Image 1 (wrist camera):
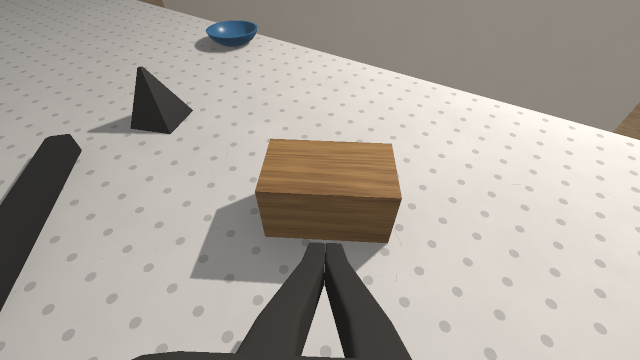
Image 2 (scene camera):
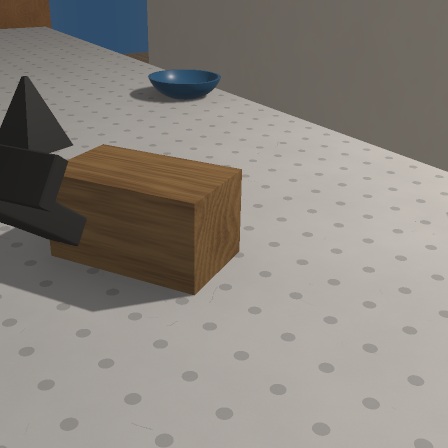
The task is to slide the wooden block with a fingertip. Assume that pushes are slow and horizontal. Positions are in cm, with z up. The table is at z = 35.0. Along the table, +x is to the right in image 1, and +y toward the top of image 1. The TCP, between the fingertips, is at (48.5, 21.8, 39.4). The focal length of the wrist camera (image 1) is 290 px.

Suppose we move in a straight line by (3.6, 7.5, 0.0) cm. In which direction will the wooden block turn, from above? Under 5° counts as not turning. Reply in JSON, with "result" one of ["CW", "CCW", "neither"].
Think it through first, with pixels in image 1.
The push goes from (324, 255) to (372, 165).
In image 1, it goes mostly up.
The center of mass is at (328, 190). Projected to the push's height, it's at (329, 172).
The push's line passes right of the center of mass.
Pushing up, right of the center of mass, turns it counterclockwise.
Answer: {"result": "CCW"}

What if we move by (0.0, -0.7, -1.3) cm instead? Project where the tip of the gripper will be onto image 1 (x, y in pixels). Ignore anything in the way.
(324, 277)

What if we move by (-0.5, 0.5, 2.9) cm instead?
(315, 216)
